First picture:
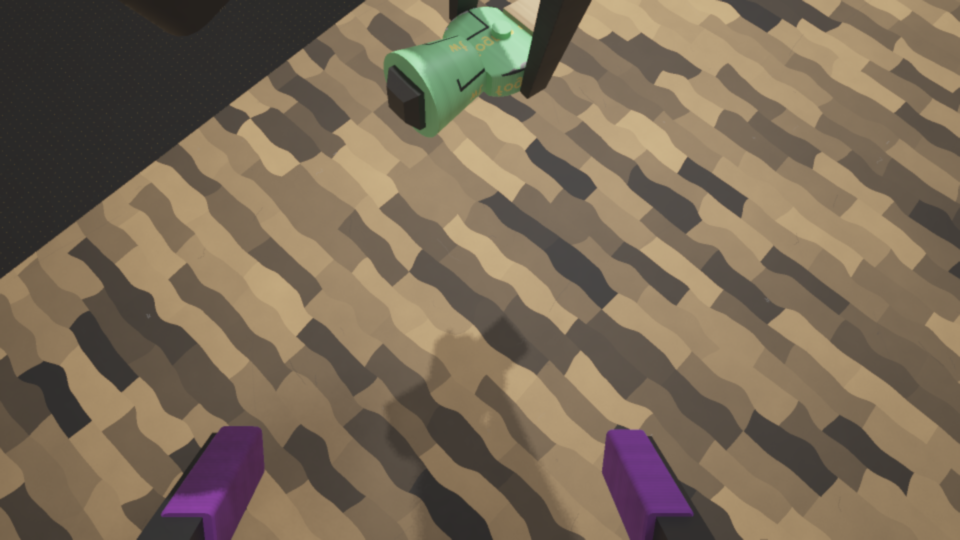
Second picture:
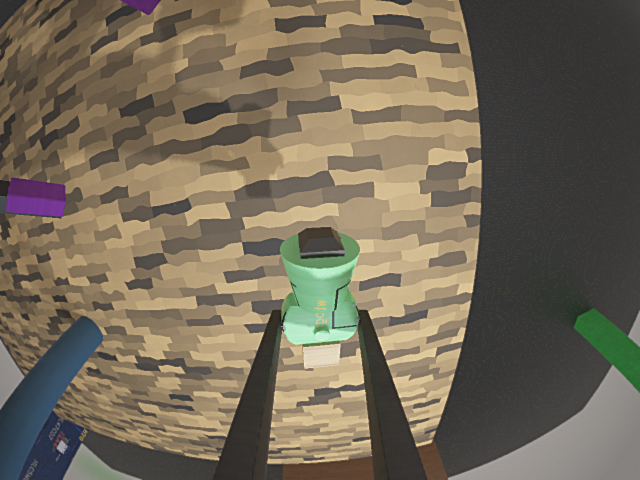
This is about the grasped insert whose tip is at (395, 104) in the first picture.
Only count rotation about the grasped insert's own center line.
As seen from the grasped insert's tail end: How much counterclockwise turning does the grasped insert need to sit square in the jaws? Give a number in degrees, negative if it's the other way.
7
